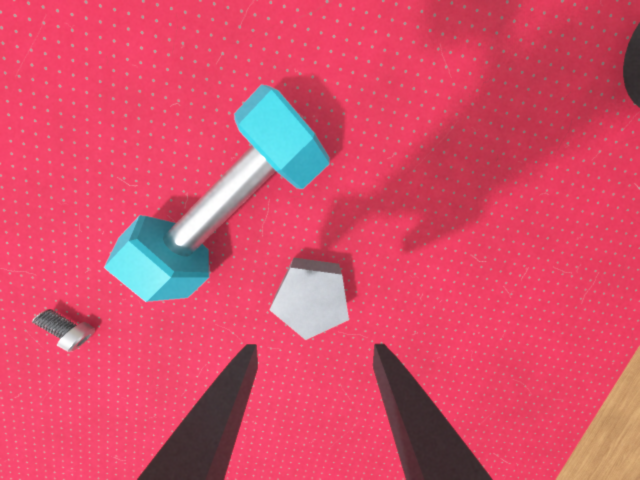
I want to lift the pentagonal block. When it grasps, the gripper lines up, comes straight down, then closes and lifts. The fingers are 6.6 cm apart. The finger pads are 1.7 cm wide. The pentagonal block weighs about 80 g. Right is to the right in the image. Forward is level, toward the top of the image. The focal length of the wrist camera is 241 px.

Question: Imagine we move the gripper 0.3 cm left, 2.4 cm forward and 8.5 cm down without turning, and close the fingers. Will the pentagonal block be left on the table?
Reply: No.

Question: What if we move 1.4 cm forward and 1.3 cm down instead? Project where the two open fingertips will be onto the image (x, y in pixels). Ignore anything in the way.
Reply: (261, 320) and (369, 320)

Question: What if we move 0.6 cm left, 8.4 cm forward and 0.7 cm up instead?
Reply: (229, 207) and (374, 208)

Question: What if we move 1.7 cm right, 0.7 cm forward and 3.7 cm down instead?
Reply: (292, 309) and (385, 309)

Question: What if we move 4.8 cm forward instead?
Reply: (251, 275) and (378, 276)
